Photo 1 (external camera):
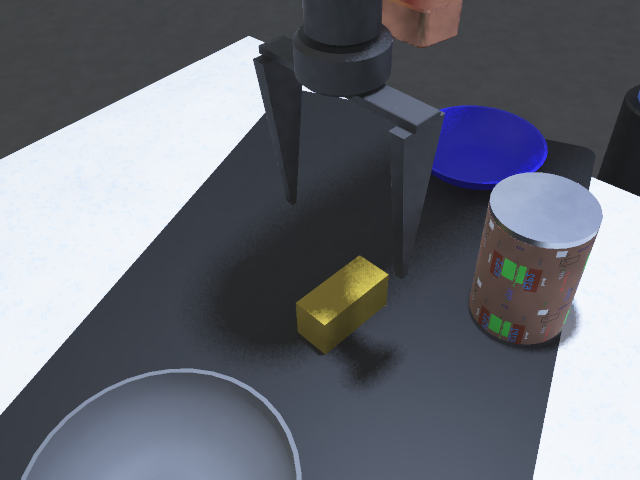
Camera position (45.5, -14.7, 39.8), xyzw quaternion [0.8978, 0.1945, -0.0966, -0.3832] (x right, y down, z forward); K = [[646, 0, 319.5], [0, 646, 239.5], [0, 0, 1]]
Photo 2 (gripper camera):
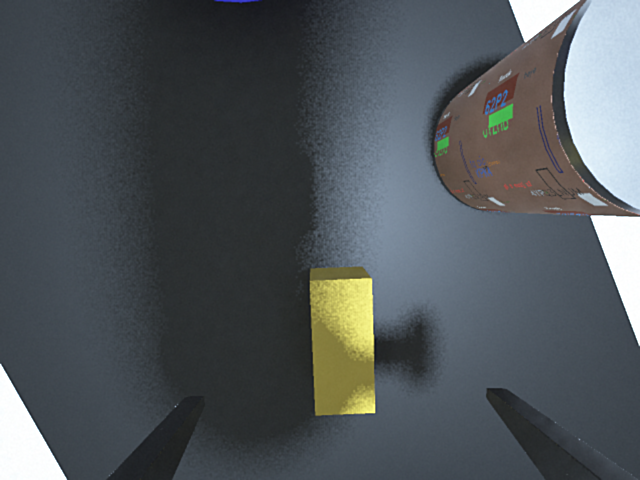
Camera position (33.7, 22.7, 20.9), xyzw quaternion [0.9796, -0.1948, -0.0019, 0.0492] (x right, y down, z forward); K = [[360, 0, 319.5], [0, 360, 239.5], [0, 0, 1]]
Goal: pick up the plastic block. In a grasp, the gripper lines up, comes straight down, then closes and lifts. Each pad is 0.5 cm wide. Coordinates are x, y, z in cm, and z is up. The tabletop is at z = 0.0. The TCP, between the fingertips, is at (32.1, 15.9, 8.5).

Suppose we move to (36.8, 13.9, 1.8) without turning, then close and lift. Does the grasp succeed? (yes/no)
no

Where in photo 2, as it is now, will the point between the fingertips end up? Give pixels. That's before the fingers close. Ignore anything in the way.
(427, 332)

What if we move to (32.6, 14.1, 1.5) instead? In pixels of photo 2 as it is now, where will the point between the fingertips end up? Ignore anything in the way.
(354, 355)

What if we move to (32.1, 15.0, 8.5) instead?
(355, 417)

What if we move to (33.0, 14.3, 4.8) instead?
(368, 378)
